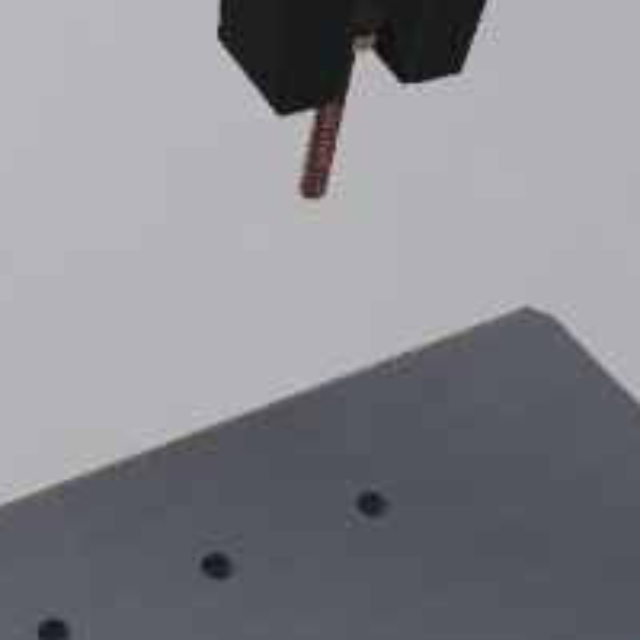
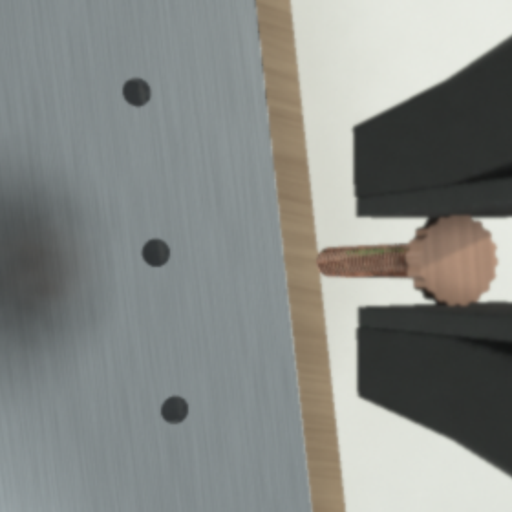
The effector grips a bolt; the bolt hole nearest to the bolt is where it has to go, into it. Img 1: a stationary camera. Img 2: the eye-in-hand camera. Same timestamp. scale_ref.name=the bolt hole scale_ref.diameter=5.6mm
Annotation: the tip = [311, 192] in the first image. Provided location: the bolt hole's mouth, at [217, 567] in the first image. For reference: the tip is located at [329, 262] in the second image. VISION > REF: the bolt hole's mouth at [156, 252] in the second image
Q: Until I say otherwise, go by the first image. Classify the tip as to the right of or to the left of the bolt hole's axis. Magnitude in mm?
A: Right, 2 mm
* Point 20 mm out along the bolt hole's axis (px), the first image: [235, 483]
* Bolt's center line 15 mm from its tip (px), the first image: [329, 112]
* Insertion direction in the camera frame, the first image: [-0.06, 0.73, 0.68]
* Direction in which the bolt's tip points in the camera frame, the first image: [-0.06, 0.73, 0.68]
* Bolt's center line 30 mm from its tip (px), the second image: [448, 260]
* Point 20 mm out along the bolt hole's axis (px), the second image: [187, 251]
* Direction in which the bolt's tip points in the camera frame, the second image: [-0.49, -0.02, 0.87]
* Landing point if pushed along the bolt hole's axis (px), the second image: [154, 265]
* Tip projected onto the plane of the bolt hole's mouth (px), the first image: [231, 564]
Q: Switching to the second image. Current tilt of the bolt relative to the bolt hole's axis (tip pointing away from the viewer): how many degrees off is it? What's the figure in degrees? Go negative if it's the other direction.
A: 0
